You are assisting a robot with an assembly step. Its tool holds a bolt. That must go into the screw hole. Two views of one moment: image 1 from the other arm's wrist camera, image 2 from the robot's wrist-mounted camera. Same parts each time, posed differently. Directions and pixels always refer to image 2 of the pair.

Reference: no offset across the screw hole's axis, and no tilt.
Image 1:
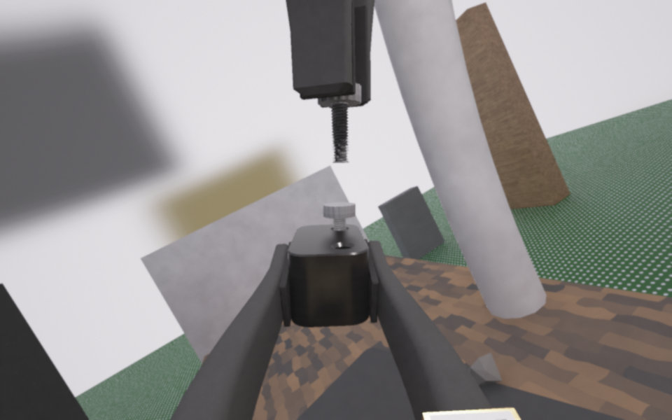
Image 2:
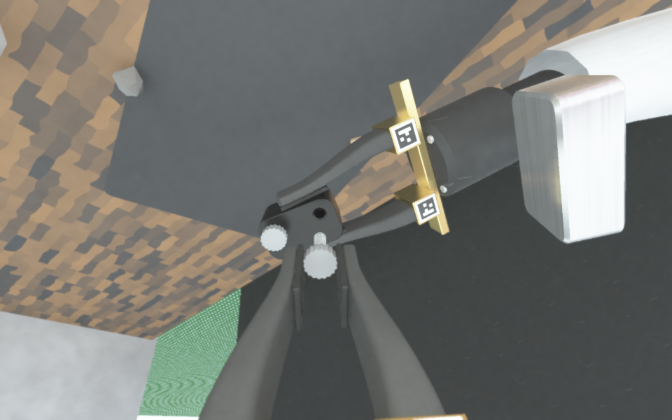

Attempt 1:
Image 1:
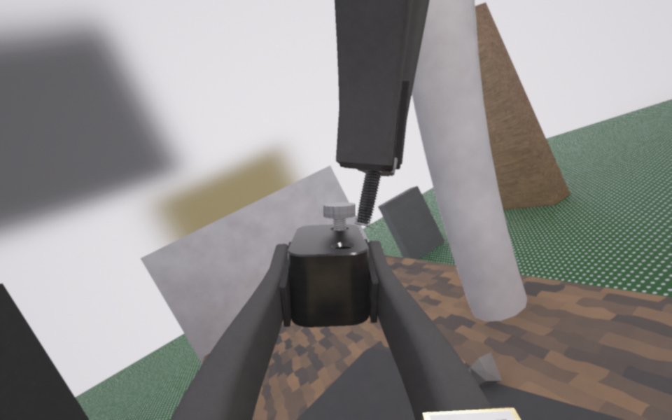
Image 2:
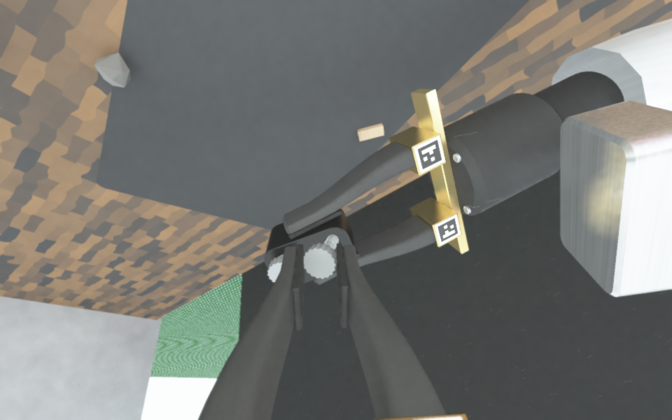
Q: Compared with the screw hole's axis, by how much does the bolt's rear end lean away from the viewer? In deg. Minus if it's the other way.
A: -10

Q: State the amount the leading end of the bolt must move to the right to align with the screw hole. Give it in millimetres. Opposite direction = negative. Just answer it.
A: -0.7
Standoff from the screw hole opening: 7.8 mm

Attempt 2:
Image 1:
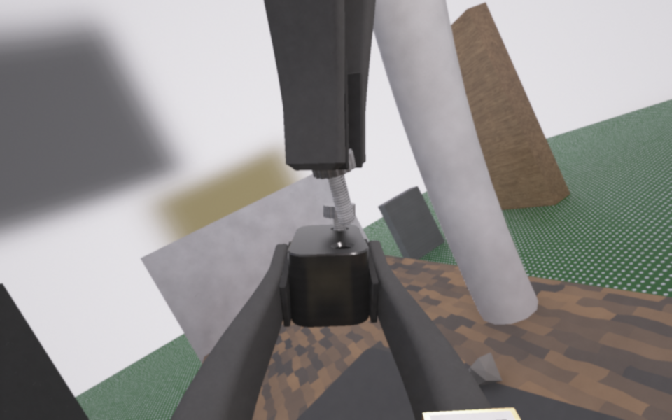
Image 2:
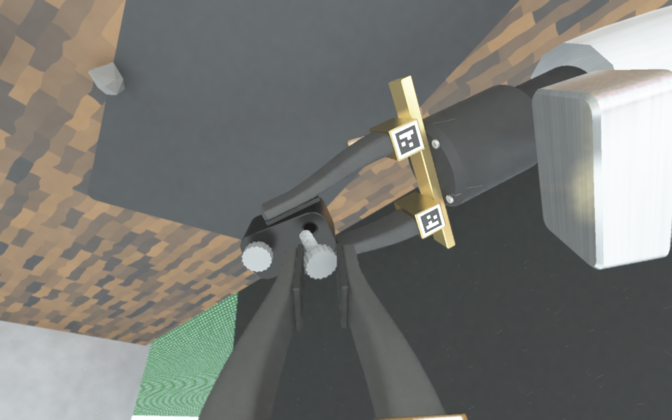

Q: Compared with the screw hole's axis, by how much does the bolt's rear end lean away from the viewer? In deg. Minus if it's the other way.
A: 4

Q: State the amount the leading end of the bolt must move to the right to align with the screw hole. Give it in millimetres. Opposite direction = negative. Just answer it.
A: 2.1
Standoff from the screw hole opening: 8.6 mm
